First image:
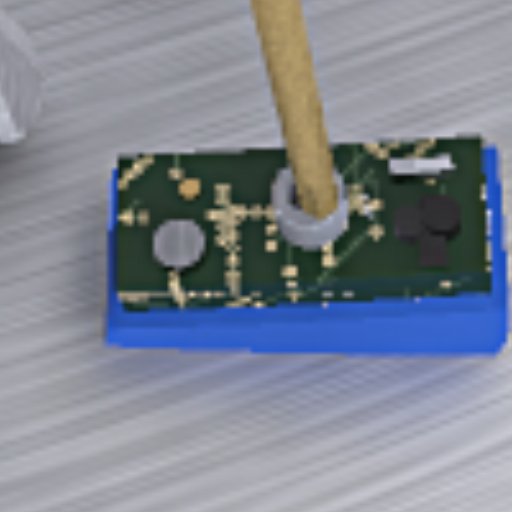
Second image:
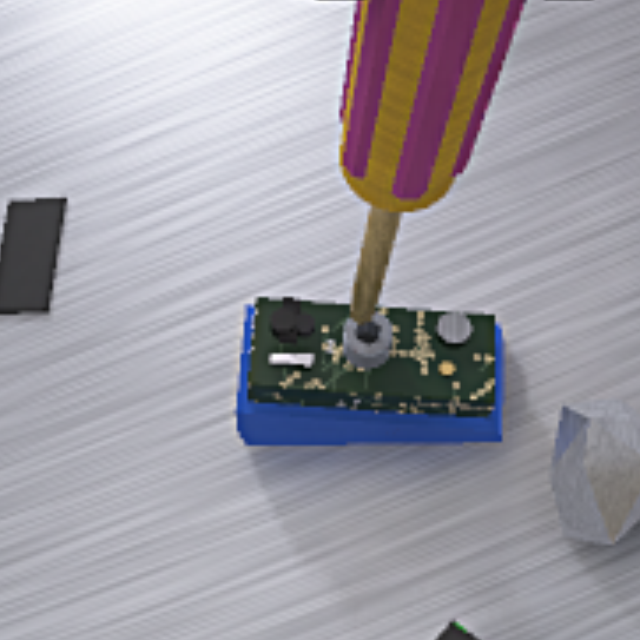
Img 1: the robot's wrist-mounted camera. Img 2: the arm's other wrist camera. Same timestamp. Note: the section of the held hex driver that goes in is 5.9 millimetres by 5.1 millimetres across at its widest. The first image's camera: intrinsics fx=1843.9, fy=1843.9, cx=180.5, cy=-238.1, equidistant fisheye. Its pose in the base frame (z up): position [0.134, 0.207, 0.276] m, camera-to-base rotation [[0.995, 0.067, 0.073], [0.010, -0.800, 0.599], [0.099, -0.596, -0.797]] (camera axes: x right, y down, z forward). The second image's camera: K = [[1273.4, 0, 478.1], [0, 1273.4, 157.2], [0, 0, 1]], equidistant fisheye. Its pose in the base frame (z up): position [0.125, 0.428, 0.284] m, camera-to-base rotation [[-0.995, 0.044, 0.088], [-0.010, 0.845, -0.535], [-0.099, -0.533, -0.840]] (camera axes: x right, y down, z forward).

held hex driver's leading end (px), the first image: (320, 202)
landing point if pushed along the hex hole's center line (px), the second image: (360, 319)
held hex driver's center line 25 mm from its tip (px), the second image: (371, 270)
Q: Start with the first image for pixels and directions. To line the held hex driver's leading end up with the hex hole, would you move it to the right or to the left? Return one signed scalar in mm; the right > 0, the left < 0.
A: -1.5
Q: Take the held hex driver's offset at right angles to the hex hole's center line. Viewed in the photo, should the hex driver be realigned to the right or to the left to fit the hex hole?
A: Left
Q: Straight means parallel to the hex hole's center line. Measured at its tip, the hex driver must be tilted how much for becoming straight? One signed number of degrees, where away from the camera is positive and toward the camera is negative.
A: +5°
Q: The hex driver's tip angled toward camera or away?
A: toward
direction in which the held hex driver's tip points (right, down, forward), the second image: [-0.17, 0.45, 0.88]
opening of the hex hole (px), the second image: (368, 332)
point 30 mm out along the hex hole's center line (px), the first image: (290, 102)
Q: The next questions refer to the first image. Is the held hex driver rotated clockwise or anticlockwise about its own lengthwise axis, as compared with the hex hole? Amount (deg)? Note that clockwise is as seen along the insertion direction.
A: Unclear from this view: probably between 15° clockwise and 17° anticlockwise. I'd look again from closer, or from another side.
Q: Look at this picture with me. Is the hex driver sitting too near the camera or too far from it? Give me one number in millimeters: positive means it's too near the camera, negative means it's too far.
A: +3.2 mm
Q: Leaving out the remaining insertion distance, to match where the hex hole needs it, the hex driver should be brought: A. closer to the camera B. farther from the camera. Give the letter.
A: B
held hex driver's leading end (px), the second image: (361, 313)
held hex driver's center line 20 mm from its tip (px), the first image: (304, 132)
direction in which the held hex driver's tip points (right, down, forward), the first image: [0.17, 0.66, 0.73]
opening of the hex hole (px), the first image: (307, 193)
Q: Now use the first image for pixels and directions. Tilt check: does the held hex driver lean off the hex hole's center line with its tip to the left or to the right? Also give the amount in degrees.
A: right, 1°
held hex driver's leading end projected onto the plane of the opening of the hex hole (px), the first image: (321, 211)
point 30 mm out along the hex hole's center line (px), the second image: (377, 270)
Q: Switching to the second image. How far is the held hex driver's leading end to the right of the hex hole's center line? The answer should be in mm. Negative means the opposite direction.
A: -2.2
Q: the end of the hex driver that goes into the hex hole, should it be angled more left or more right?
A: right
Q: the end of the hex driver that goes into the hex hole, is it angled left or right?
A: left
